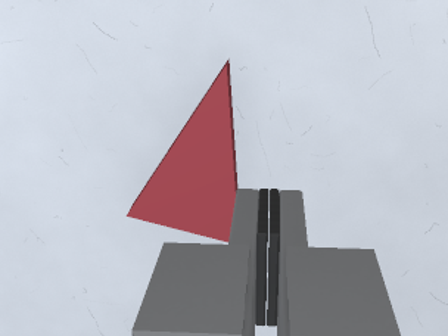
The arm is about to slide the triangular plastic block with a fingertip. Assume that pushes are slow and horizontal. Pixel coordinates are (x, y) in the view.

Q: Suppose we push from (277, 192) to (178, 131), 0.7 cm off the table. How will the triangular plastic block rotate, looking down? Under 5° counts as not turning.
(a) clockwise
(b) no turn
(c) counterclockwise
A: c
